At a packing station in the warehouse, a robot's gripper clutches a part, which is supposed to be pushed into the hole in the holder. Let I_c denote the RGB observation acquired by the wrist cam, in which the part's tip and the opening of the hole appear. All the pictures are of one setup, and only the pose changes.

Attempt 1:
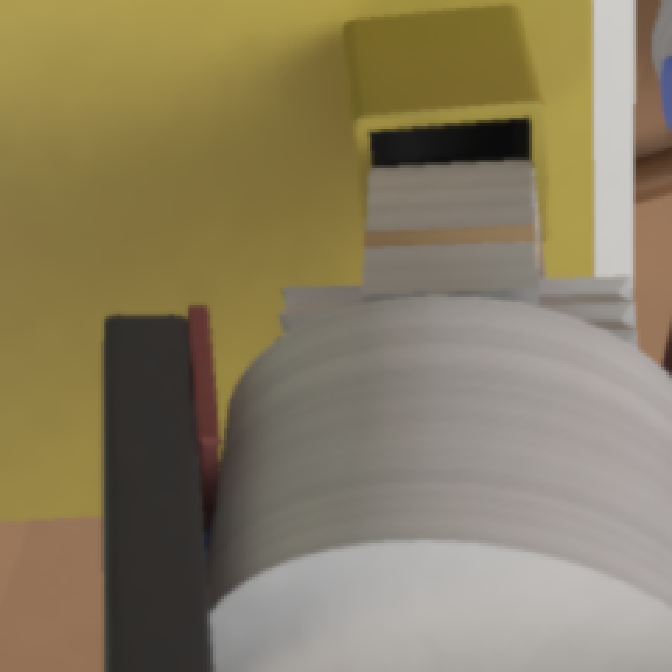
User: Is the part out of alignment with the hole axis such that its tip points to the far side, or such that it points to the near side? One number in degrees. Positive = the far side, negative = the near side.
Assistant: -2
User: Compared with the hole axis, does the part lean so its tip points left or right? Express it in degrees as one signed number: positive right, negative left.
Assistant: 7
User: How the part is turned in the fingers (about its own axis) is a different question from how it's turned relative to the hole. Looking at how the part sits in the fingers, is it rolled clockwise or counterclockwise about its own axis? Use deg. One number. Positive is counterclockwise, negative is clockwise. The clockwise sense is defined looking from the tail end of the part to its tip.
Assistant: 14
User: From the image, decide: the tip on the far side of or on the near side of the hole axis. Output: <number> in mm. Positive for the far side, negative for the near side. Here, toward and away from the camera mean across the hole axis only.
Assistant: 0.0
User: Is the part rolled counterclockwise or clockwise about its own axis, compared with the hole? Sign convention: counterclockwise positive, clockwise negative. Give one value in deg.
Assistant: 4
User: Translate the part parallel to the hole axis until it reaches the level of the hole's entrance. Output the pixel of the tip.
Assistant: [452, 184]
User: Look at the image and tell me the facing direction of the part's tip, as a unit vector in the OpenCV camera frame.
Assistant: [0.17, -0.60, 0.78]
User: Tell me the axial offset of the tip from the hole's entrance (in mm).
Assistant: 5.1

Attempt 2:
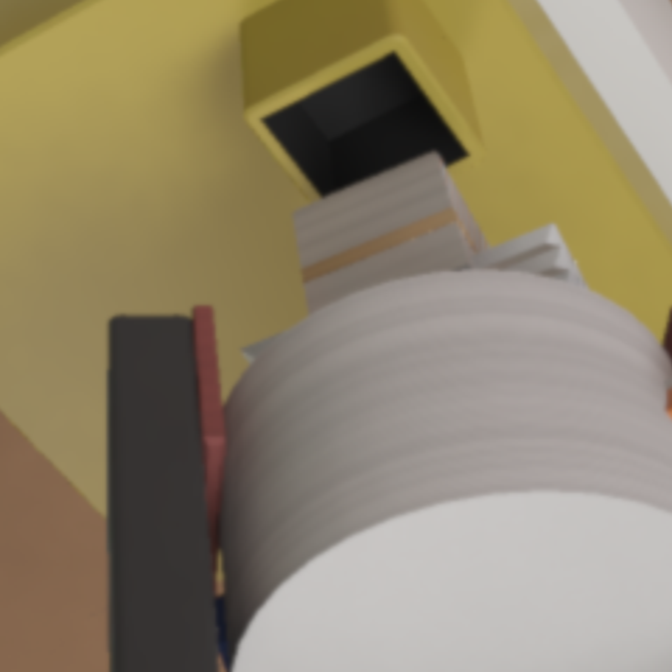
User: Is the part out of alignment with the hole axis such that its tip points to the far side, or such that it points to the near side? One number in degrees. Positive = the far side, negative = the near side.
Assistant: 0
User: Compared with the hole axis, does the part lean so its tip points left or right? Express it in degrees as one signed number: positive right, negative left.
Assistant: -3
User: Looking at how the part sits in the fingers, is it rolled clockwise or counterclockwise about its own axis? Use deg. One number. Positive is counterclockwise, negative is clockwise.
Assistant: 29
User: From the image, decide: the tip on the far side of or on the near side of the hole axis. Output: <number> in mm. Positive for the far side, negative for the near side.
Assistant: 4.9
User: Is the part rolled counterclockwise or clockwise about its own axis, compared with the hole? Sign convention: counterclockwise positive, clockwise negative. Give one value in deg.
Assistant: -6
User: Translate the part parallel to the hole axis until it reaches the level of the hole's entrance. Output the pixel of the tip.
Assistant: [385, 172]
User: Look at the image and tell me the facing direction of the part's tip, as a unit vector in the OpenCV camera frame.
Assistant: [0.00, -0.52, 0.86]
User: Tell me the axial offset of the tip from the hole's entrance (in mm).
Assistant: 9.2

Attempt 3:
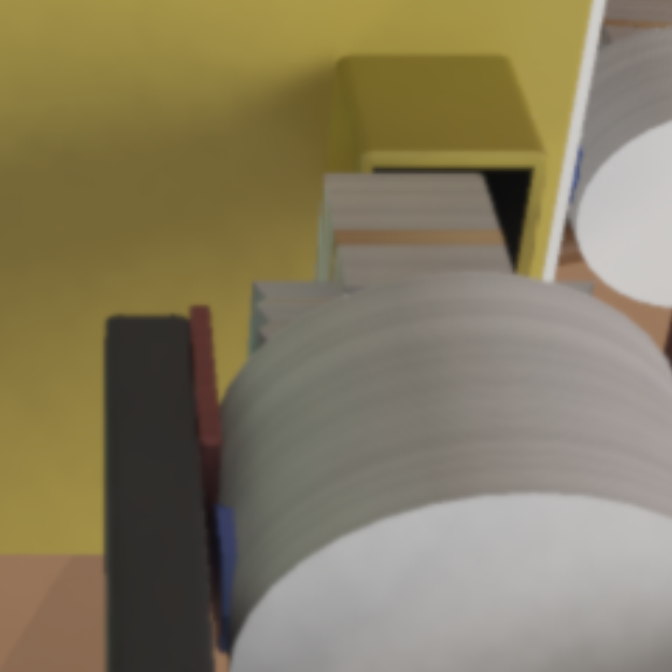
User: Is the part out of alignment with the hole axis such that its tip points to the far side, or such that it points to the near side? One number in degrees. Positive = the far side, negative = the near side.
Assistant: 0
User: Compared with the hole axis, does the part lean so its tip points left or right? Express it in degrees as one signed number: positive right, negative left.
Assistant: 0
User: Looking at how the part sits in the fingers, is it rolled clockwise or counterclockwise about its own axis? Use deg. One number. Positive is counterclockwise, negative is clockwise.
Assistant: 0
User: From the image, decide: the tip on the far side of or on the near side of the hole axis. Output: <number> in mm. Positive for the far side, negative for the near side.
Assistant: -1.6
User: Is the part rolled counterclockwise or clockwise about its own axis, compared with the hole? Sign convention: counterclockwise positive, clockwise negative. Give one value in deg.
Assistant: 0
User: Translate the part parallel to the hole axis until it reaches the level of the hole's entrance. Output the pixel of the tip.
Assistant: [393, 228]
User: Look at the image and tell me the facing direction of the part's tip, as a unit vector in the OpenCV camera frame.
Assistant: [0.00, -0.52, 0.86]
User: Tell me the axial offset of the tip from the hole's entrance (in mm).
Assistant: 0.5

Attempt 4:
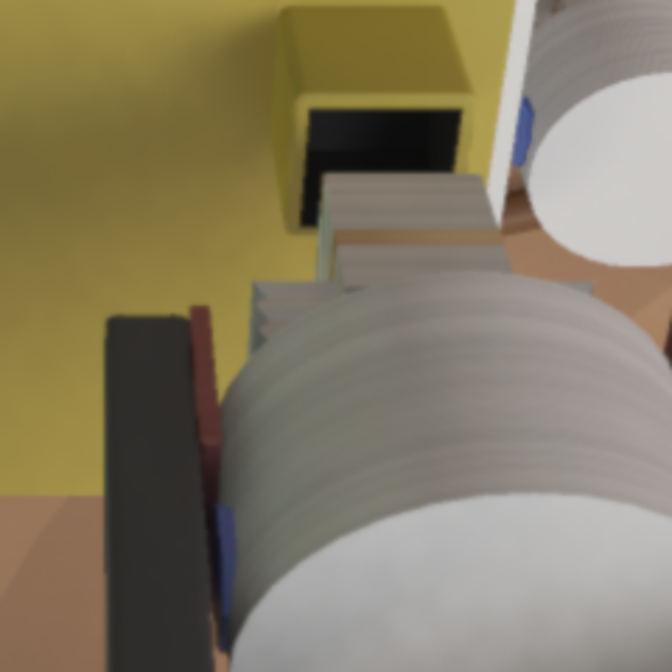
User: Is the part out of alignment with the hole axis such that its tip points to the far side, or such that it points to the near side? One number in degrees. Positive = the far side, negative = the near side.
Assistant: 0
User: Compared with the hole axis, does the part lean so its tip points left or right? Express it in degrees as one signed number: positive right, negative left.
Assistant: 0
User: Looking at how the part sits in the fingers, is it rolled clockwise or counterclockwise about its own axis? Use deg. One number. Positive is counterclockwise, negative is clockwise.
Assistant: 0
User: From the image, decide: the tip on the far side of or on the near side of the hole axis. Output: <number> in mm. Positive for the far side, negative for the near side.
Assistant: 0.0
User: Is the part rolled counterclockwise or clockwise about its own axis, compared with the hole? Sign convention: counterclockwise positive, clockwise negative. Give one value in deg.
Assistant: 0
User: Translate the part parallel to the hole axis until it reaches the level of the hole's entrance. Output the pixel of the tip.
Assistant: [379, 169]
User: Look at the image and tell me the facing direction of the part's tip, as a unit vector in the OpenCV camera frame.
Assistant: [0.00, -0.52, 0.86]
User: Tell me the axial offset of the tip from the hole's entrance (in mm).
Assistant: 9.9

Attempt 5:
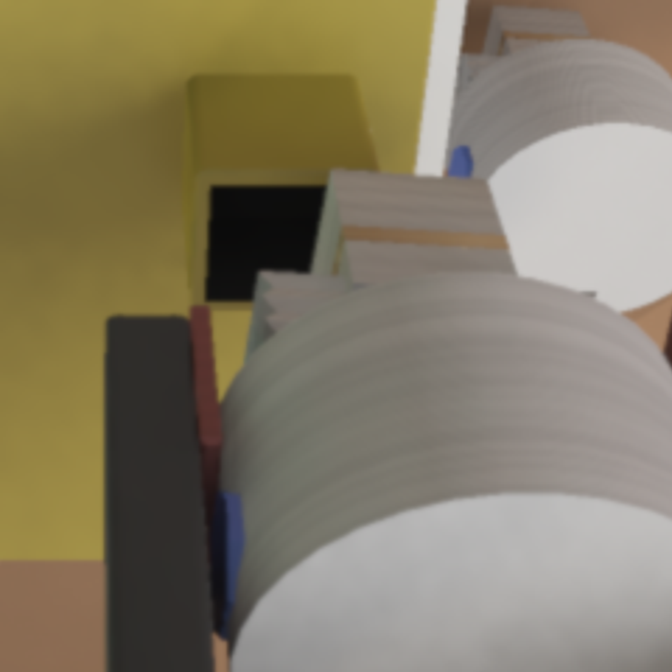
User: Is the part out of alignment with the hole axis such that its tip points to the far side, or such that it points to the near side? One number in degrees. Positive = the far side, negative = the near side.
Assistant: 0
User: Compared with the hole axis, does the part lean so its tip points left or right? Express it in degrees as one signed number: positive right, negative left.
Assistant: 0
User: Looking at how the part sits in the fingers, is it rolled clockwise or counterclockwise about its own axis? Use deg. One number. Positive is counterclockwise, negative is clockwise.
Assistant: -4
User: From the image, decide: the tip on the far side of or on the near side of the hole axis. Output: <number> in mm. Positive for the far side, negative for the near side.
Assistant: -2.2
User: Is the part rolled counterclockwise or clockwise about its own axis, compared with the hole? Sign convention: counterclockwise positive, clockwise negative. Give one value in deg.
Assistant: -4
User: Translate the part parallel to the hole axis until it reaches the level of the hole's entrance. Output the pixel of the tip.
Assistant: [389, 209]
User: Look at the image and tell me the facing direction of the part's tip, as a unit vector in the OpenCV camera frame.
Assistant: [0.00, -0.52, 0.86]
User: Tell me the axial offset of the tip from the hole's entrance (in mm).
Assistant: 3.3

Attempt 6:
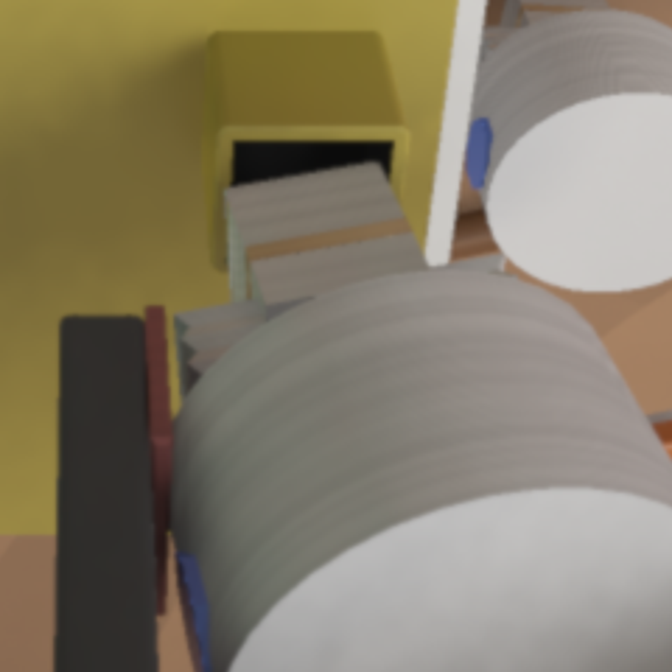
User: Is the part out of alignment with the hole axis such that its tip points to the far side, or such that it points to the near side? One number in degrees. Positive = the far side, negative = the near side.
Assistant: -2
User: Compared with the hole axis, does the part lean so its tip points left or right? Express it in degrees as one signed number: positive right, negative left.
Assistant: -9
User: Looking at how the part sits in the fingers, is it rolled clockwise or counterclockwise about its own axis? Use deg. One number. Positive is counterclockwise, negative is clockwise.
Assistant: 5
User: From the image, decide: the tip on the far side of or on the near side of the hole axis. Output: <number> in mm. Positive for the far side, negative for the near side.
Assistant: 1.8
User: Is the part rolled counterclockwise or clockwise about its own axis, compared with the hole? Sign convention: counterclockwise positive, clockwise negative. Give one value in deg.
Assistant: 5
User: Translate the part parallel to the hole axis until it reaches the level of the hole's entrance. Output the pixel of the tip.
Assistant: [299, 219]
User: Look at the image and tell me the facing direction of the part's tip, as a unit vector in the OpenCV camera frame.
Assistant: [-0.16, -0.51, 0.84]
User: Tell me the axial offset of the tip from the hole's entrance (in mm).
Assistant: 2.0

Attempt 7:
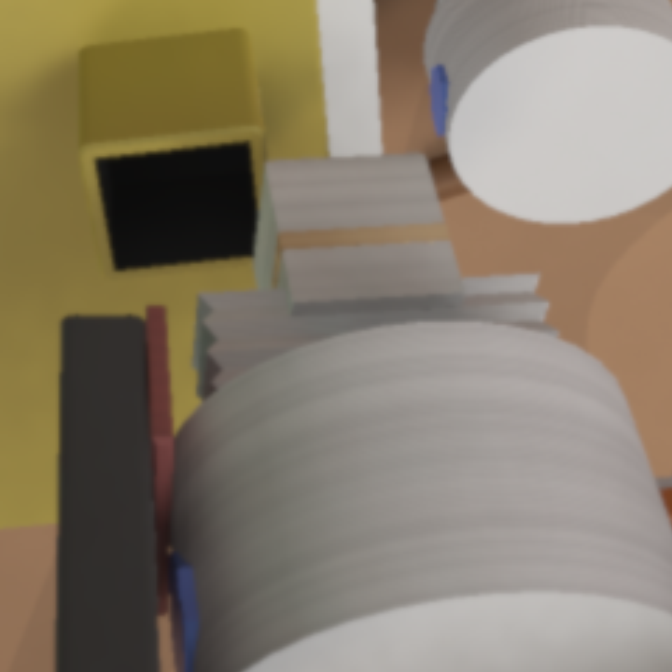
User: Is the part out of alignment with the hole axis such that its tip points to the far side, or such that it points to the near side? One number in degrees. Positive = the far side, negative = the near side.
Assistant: -9
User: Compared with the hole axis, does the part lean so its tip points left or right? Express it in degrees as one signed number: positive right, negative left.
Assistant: -3
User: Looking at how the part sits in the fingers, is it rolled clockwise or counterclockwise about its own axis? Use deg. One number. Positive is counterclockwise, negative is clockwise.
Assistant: 0
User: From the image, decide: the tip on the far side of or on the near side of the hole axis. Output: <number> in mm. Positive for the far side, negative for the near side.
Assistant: -3.1
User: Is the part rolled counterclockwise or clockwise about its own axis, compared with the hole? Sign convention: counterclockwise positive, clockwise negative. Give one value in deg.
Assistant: -8
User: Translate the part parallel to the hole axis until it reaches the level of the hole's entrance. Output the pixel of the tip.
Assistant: [327, 166]
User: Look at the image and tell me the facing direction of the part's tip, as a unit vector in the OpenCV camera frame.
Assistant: [-0.08, -0.67, 0.74]
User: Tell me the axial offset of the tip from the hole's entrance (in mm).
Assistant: 5.9
